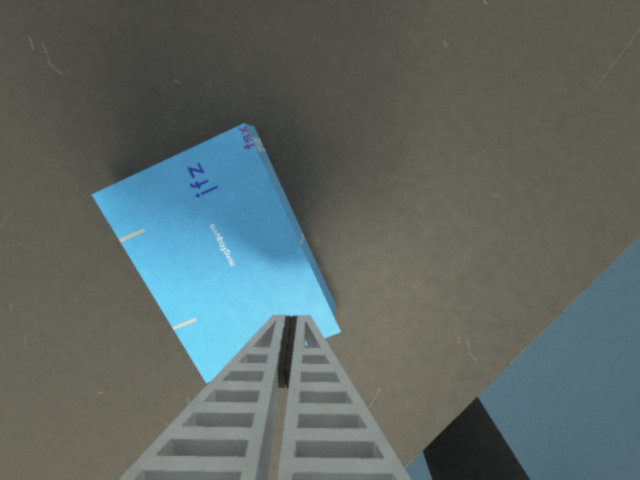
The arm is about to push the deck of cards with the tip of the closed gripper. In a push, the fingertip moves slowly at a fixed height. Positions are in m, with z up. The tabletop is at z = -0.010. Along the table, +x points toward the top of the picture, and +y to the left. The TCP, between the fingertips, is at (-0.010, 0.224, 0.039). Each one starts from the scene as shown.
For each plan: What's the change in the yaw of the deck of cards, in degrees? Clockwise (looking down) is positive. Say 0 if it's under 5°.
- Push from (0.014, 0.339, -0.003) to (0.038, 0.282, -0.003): 27
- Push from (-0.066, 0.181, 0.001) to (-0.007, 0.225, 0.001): -11
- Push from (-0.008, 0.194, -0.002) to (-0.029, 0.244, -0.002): 37
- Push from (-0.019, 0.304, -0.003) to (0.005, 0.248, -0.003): 0
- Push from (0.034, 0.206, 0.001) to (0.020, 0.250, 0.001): -19
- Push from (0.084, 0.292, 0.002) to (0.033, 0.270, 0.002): 0
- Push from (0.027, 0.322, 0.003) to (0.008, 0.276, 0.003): 17
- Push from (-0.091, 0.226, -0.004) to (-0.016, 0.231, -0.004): -10
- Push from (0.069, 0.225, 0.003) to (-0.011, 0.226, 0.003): 14
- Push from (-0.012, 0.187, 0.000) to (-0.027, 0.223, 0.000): 20
